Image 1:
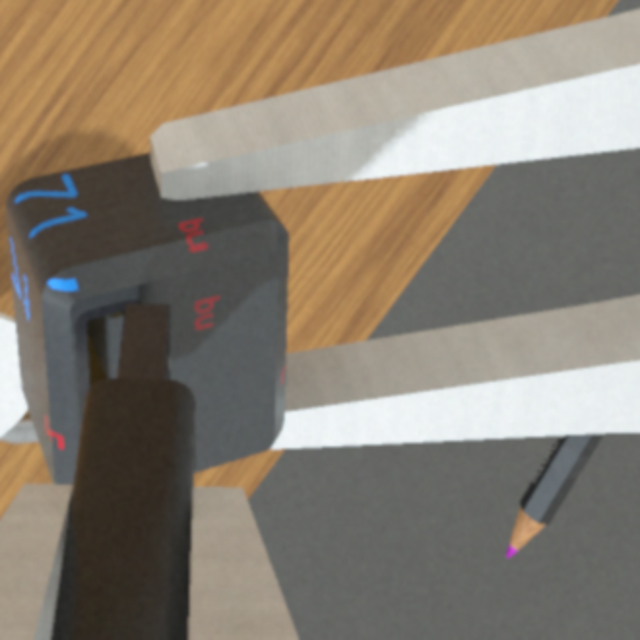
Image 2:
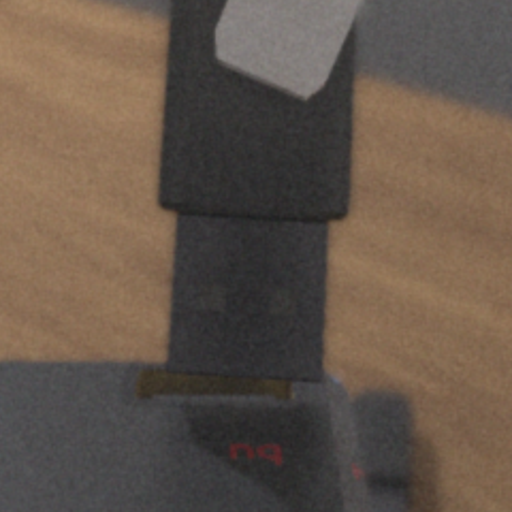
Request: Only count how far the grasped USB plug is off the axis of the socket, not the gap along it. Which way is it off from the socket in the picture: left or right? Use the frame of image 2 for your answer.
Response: Right

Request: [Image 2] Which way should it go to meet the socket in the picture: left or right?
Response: Left

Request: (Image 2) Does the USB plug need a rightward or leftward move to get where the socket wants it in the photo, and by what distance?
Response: Leftward, 2.3 mm

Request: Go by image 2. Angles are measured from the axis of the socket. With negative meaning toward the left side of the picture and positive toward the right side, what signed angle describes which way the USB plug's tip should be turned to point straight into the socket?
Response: +3°

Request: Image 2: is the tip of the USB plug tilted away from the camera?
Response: no

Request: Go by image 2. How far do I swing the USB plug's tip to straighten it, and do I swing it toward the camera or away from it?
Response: 21°, away from the camera

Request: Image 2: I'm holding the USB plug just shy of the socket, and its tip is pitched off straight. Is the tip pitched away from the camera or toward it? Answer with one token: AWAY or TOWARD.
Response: TOWARD

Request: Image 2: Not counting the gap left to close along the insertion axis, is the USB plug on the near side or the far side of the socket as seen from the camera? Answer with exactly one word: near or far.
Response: near
